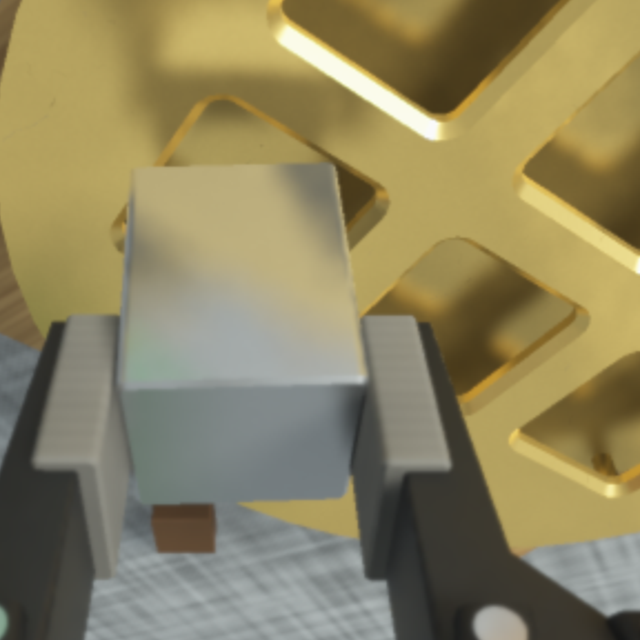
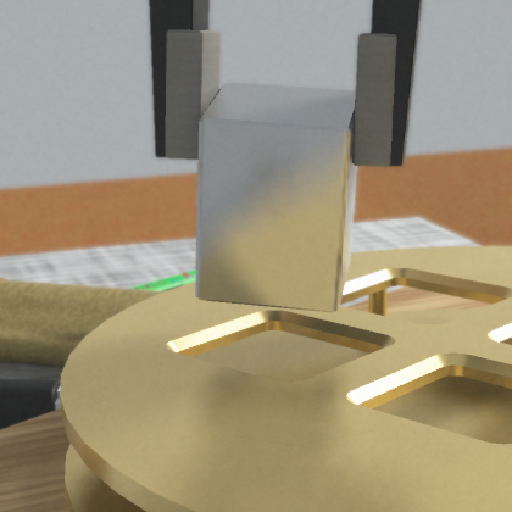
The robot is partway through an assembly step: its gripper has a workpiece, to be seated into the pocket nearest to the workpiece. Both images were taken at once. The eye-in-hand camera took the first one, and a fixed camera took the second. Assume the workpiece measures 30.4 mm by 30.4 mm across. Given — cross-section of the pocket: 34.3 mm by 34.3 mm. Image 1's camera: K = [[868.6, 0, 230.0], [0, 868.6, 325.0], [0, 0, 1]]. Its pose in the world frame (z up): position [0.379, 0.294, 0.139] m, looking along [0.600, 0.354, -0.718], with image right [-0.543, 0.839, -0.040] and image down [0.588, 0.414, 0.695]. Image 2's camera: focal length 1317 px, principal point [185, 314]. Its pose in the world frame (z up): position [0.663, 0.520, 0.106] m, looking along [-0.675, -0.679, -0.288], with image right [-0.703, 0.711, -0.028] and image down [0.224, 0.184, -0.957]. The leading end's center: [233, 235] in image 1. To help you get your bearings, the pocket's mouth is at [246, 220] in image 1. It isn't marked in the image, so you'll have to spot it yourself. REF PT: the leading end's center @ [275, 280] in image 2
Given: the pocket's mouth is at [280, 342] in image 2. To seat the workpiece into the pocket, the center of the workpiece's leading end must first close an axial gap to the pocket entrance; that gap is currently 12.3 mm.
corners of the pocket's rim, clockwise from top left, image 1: [215, 97], [386, 200], [271, 319], [114, 240]
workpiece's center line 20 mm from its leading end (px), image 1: [237, 333]
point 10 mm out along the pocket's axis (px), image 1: [244, 257]
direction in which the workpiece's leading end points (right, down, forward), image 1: [-0.03, -0.78, 0.63]
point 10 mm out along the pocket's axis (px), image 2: [279, 298]
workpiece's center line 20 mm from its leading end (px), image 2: [279, 193]
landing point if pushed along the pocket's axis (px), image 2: [275, 333]
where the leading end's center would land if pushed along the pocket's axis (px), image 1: [235, 190]
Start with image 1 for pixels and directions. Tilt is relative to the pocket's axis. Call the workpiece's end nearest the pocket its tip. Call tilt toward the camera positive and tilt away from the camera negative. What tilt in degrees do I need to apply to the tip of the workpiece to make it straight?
-6.8°
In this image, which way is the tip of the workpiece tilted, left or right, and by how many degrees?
Left, 4.2 degrees
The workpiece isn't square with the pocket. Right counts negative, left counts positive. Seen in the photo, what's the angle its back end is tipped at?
-4.2°
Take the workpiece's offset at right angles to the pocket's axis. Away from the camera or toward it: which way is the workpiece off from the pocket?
toward
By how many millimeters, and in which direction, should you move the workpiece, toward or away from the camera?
6.2 mm away from the camera
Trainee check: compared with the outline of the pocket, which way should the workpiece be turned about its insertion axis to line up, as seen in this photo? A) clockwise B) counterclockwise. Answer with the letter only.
A
